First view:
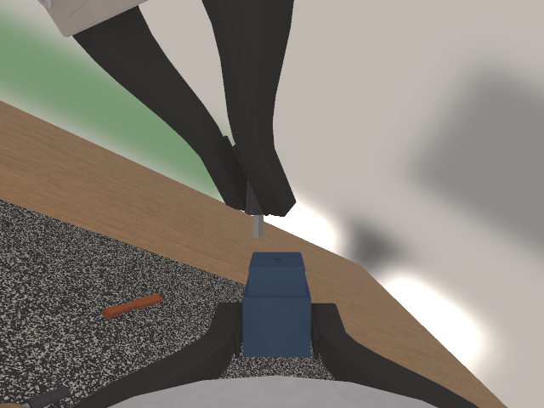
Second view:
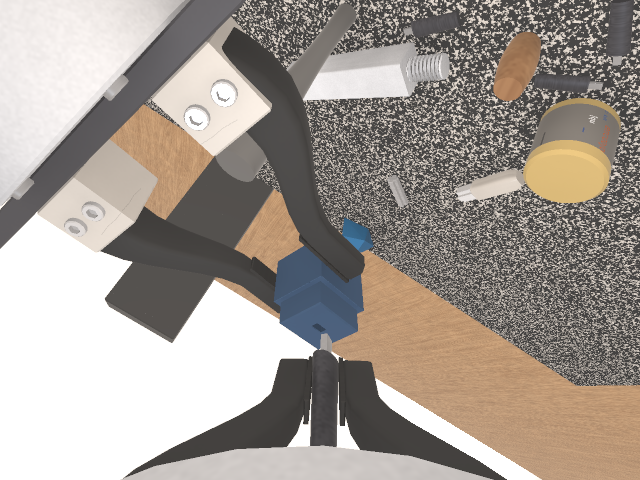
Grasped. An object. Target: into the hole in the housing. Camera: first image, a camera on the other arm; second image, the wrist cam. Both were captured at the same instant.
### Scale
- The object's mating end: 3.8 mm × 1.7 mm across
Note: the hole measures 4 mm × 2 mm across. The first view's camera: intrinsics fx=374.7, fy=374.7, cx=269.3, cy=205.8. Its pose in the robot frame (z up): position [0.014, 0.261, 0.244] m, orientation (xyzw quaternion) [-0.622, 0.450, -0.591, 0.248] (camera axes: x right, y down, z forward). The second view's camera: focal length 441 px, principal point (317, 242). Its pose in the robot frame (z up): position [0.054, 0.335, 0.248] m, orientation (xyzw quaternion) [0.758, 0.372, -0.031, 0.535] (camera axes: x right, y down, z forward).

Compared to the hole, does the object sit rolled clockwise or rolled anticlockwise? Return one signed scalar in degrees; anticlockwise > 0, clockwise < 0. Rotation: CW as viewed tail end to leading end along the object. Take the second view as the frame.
-20
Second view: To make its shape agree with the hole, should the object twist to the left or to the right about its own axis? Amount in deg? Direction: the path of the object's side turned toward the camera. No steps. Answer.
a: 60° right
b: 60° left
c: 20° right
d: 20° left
d
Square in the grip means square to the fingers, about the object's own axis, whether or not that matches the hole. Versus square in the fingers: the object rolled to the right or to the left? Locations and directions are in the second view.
Left
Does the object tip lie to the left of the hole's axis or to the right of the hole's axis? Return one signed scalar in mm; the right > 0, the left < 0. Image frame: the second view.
2.0
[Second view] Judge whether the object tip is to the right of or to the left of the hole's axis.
Right
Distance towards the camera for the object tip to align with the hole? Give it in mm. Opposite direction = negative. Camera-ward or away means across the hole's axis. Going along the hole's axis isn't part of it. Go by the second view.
-5.8
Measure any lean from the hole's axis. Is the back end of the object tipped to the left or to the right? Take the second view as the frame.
left
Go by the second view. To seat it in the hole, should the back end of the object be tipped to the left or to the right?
right
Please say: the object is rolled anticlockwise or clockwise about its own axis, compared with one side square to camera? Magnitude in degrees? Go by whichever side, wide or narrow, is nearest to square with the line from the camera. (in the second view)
Unclear from this view: probably between 7° anticlockwise and 37° anticlockwise. A closer look or another angle would help.
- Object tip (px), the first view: (257, 236)
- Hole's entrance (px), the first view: (276, 258)
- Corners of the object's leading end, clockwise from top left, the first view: (252, 237), (257, 235), (263, 236), (258, 238)
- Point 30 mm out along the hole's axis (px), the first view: (277, 151)
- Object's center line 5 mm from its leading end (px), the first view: (258, 218)
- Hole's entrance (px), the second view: (319, 328)
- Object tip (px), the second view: (326, 337)
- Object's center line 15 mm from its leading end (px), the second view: (324, 392)
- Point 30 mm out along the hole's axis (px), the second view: (318, 436)
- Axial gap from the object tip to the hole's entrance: 7.0 mm
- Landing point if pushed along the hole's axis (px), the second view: (326, 315)
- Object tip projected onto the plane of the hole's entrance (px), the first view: (257, 261)
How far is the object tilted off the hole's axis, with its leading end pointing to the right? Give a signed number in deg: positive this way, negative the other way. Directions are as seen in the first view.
-2
